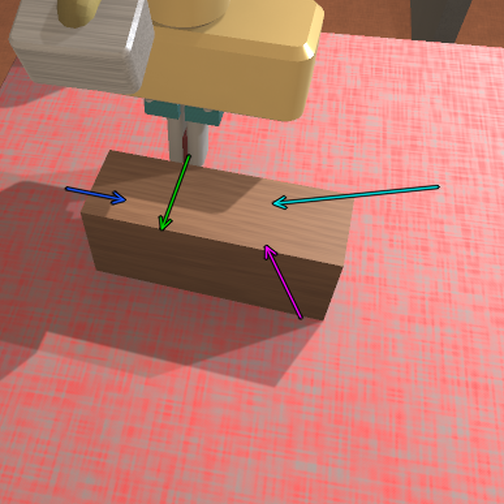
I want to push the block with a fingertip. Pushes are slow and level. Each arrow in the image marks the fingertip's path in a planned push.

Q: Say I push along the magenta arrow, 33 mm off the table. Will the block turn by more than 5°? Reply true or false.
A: true
